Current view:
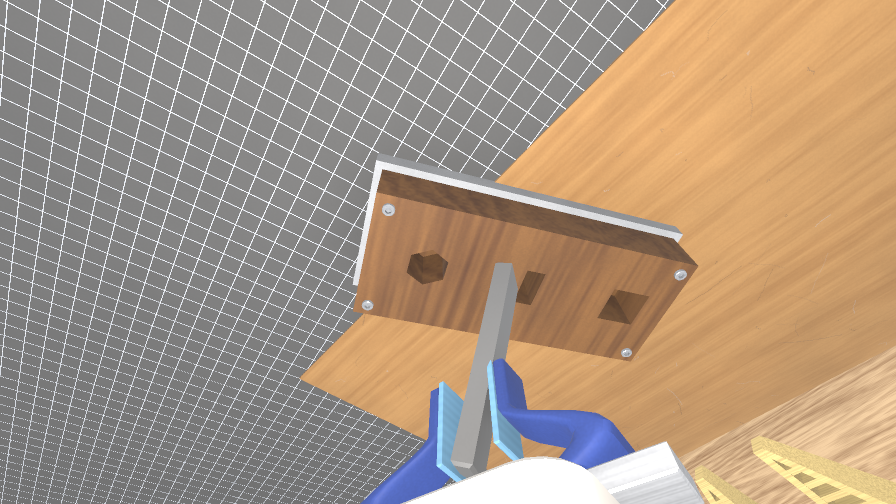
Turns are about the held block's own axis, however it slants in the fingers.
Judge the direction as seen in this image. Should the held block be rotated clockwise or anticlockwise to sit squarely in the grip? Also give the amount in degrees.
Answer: anticlockwise, 21°
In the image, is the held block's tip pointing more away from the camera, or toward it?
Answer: away
